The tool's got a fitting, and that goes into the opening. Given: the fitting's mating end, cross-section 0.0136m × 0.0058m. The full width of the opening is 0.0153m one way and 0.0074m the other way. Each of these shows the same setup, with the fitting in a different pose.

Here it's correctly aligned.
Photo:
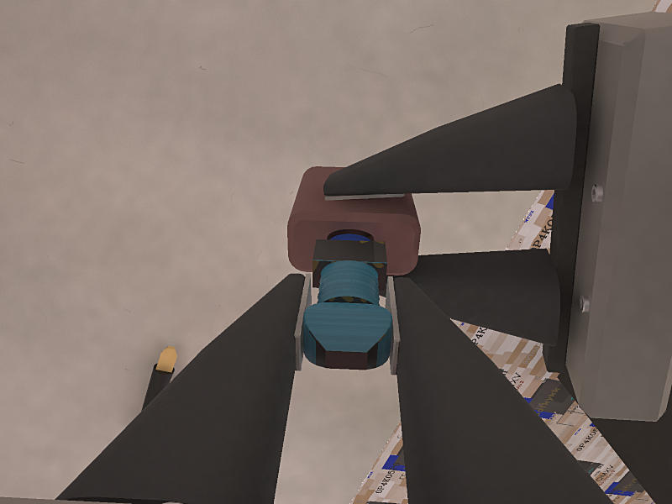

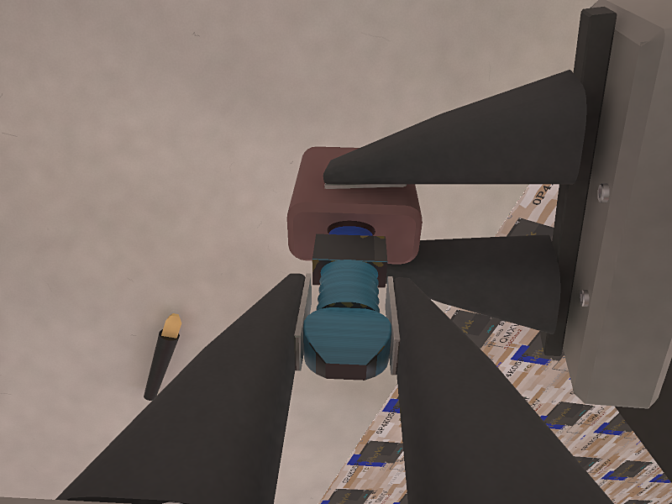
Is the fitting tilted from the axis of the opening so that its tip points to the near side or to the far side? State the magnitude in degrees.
0°

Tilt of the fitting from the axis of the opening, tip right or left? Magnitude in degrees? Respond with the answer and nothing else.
0°

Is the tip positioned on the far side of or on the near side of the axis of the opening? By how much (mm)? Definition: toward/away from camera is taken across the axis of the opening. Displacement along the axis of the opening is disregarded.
0 mm

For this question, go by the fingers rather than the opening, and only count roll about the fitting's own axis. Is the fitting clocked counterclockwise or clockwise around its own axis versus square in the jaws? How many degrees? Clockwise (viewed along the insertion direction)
0°

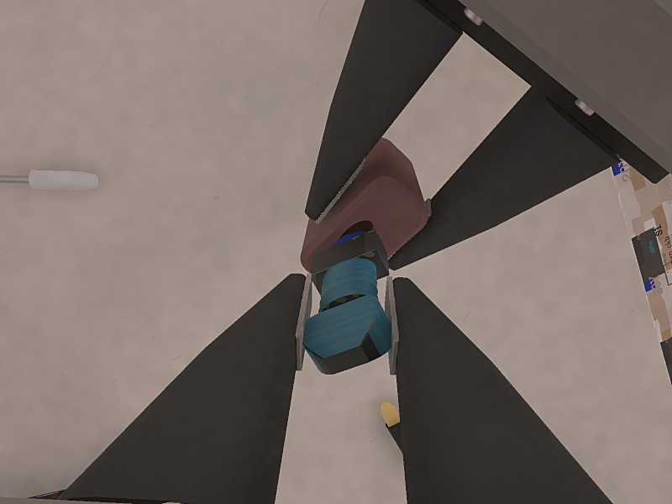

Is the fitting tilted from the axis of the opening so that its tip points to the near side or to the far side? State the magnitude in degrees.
0°

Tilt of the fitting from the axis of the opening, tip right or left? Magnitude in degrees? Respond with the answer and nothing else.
0°

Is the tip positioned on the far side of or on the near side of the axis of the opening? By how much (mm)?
1 mm to the far side

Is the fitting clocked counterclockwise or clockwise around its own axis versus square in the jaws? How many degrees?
27° counterclockwise

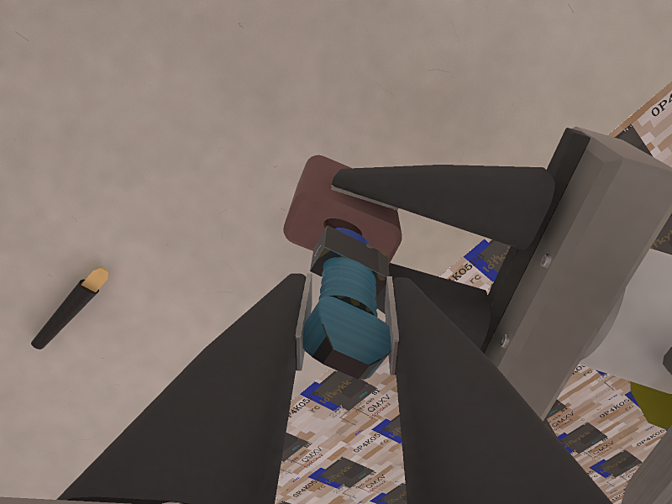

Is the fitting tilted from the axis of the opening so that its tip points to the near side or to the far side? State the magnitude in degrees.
2° to the near side

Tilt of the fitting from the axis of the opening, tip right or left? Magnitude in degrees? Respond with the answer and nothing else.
0°

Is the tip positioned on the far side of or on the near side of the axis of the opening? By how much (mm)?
8 mm to the near side

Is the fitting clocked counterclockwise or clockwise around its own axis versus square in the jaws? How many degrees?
27° clockwise

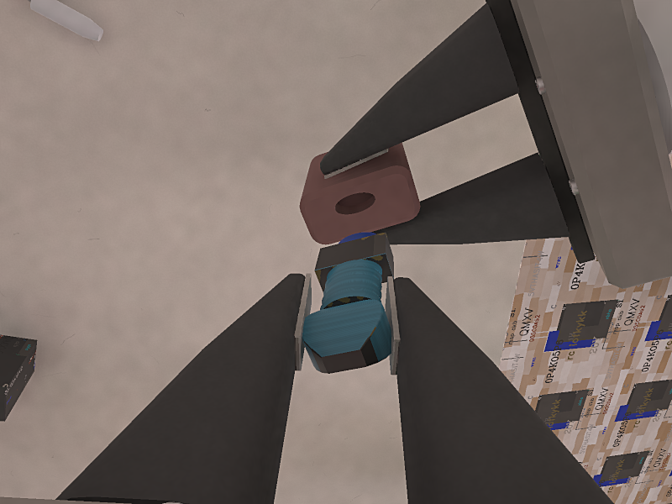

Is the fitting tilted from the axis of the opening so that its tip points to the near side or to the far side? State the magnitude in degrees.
0°

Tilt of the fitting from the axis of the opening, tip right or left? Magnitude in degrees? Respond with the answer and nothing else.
3° right

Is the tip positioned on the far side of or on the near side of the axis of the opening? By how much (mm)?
1 mm to the far side

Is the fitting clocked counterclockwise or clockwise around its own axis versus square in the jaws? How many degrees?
19° counterclockwise

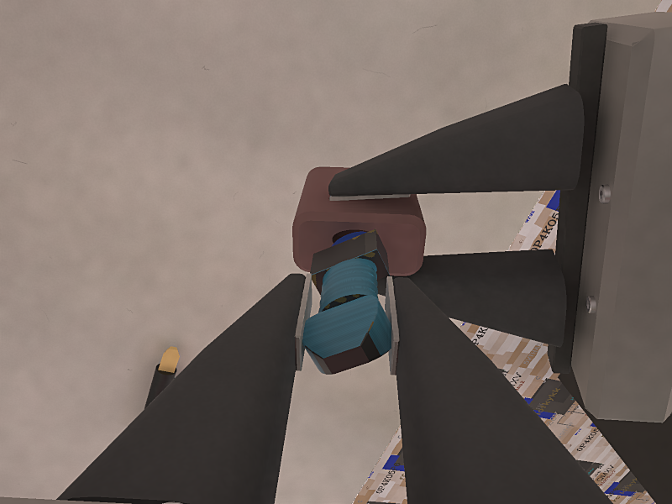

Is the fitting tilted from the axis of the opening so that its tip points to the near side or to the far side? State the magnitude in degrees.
0°

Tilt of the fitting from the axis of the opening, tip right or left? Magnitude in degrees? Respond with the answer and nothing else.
0°

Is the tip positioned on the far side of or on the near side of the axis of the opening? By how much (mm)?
0 mm

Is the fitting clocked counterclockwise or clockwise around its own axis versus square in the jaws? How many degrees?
26° counterclockwise

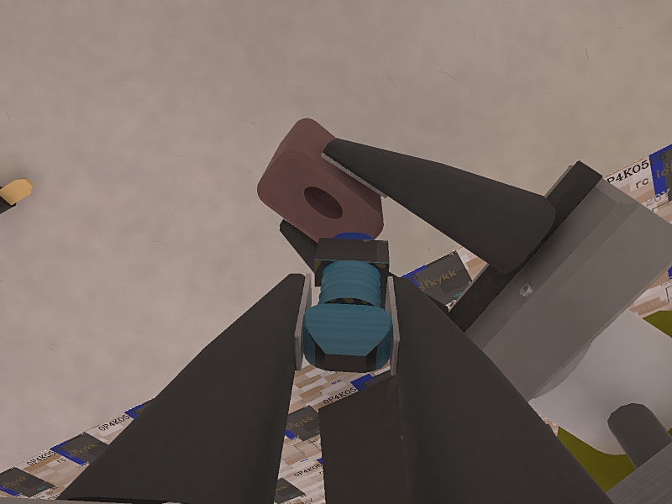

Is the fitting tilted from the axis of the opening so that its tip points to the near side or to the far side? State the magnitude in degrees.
2° to the near side

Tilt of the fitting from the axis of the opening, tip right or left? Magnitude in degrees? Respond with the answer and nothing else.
1° right

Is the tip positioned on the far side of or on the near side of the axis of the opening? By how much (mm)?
7 mm to the far side

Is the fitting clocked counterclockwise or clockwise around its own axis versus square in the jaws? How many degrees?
0°

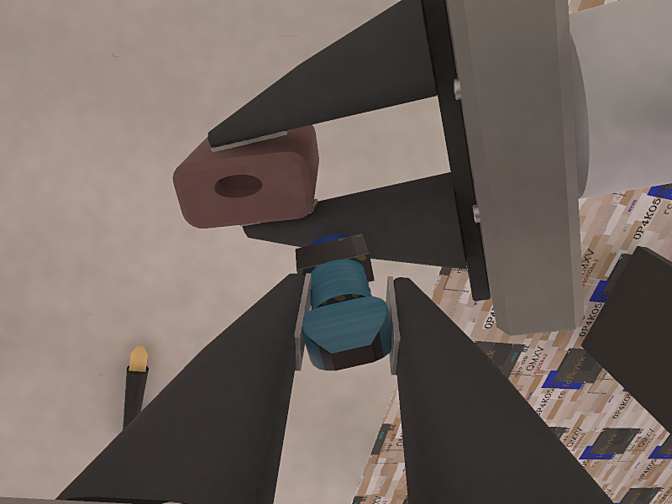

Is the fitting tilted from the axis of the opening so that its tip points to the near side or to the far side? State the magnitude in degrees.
2° to the far side

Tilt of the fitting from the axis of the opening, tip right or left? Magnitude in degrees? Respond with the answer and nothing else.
6° left

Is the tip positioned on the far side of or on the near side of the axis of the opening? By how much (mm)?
8 mm to the far side

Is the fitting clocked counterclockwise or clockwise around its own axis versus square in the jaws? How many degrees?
12° counterclockwise
